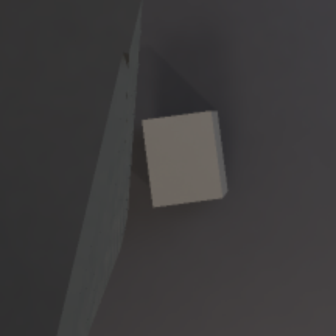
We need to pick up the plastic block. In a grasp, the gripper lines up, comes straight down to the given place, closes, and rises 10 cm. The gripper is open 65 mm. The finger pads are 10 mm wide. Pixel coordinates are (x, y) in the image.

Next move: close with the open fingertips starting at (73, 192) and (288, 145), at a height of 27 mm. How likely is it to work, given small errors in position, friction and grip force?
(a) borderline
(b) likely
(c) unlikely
c
